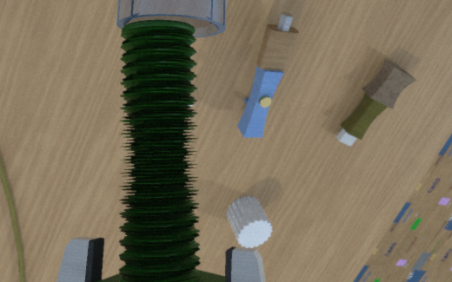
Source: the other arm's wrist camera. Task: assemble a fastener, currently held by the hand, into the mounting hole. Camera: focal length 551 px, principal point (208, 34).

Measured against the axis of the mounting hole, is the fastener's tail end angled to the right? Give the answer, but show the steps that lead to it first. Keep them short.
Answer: Leading end at (158, 28)
30 mm back along its center line: (159, 175)
If it were straight, that would be at (151, 175)
The difference has a component of 7.9 px to the right
At about 5.06 px/mm, that's 7.9 / 5.06 = 1.6 mm
Its tail end leans asin(1.6 / 30) = 3° that way, so its leading end points to the left
Final answer: yes

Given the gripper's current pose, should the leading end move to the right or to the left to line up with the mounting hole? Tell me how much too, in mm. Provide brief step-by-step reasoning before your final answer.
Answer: Leading end at (158, 28), mounting hole at (171, 27)
Gap along the axis ≈ 0.5 mm
Pushed straight in, it lands at (158, 25)
Its miss has a component of 12.8 px to the left
Scale that way ≈ 4.75 px/mm
Offset = 12.8 / 4.75 = 2.7 mm
Final answer: right, 2.7 mm
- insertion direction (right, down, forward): [0.03, -0.98, 0.21]
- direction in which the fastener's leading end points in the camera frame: [-0.03, -0.98, 0.22]
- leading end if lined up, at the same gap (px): (171, 29)
